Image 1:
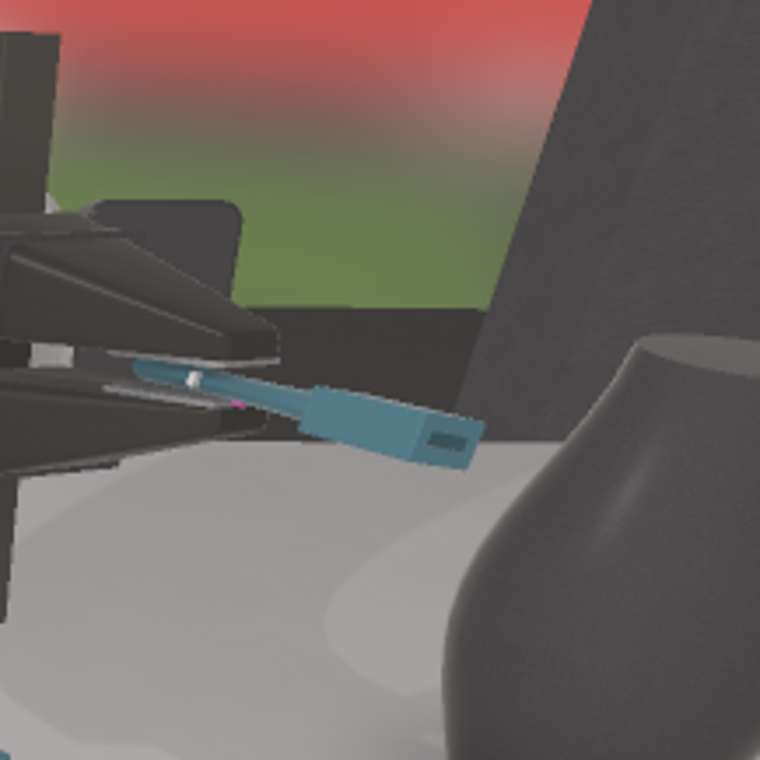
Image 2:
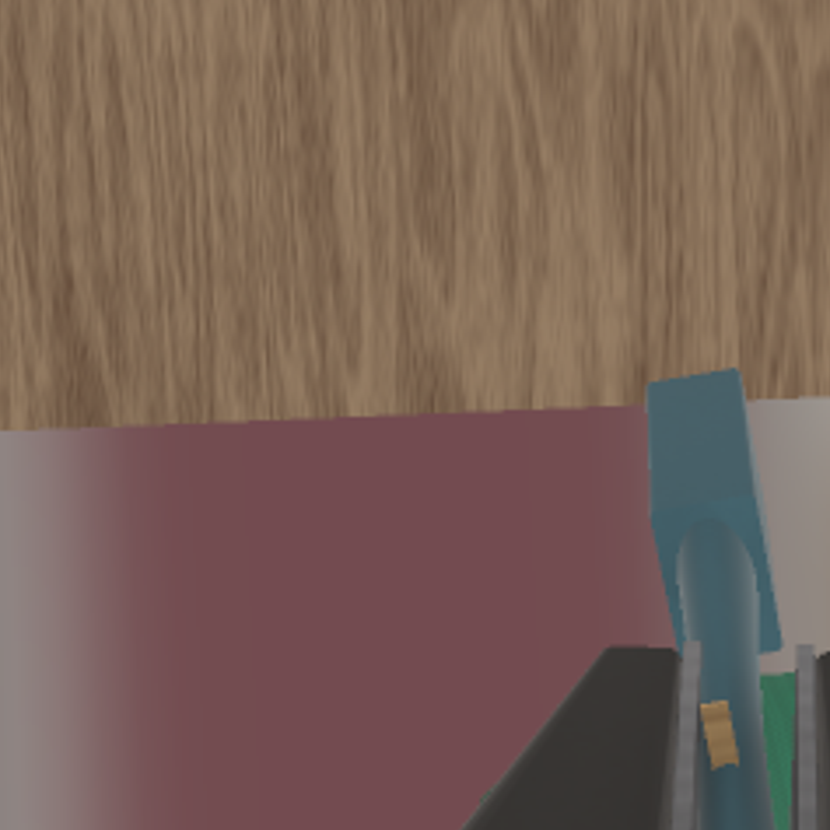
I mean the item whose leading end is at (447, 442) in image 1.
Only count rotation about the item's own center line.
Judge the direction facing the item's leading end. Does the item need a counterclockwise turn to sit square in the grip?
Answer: Yes
